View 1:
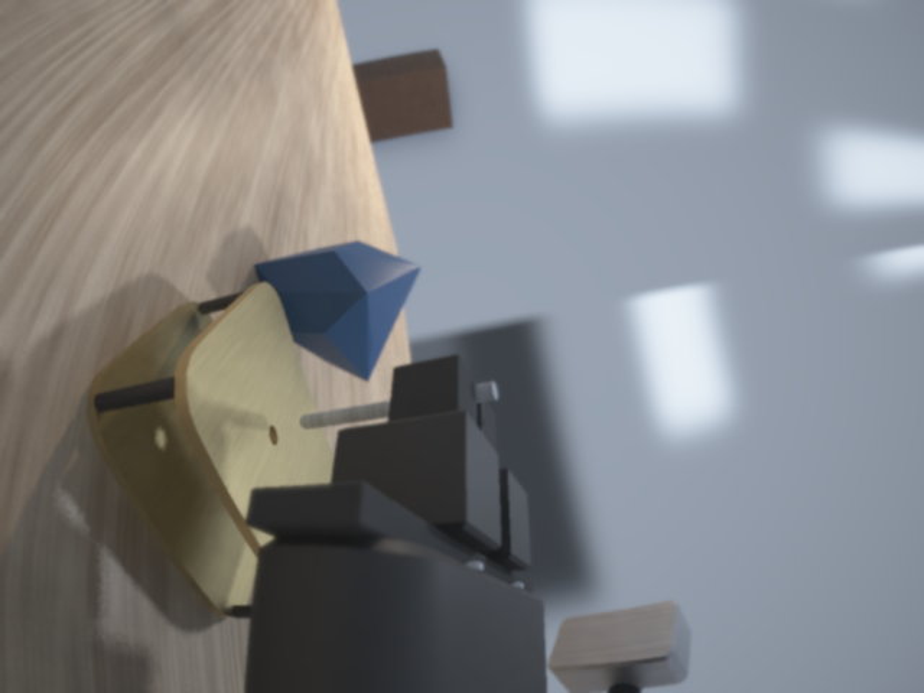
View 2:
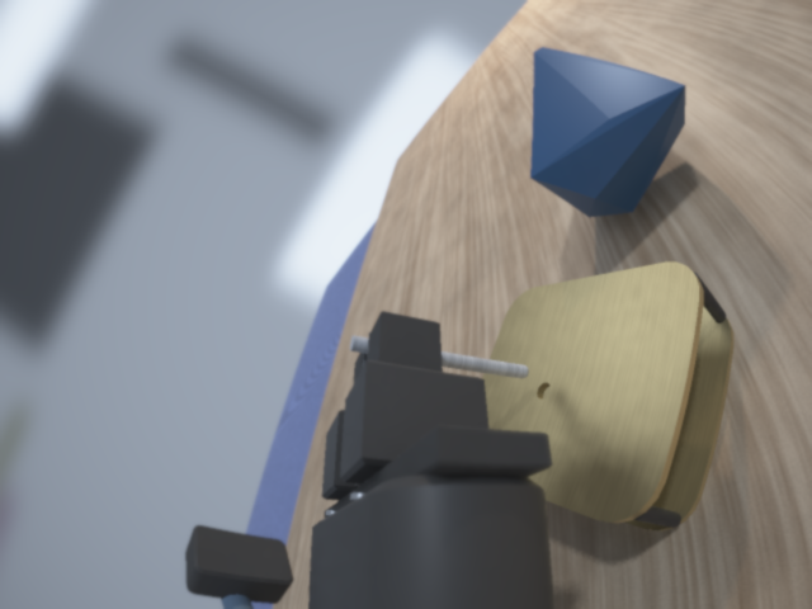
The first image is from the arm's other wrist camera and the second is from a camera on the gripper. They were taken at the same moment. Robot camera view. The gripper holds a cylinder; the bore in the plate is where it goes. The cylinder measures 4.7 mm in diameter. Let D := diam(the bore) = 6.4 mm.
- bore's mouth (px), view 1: (273, 435)
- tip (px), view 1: (301, 422)
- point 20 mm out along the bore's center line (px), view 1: (333, 425)
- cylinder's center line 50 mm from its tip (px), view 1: (453, 398)
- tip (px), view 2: (527, 372)
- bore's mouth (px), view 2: (543, 390)
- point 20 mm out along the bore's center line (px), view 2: (504, 369)
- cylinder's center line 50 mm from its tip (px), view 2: (388, 349)
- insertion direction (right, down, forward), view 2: [0.82, 0.46, 0.33]
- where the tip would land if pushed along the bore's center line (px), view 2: (544, 382)
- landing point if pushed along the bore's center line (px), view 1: (274, 427)
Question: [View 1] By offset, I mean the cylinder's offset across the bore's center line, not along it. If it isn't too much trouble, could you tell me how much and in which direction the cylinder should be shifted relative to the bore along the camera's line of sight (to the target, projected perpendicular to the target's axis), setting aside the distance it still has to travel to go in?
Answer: 2.3 mm toward the camera
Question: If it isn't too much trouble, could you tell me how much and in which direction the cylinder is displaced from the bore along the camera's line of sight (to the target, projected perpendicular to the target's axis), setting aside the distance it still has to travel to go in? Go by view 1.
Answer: 2.3 mm away from the camera
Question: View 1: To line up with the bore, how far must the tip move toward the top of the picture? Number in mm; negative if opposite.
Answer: -2.5
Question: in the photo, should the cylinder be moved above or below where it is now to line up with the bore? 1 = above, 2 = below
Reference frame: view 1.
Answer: 2
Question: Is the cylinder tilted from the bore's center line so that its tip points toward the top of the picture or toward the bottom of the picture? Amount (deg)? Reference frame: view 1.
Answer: up, 1°
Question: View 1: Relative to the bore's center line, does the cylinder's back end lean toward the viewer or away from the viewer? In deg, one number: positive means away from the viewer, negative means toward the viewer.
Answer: -17
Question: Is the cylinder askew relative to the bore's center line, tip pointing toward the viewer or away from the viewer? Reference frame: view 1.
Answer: away
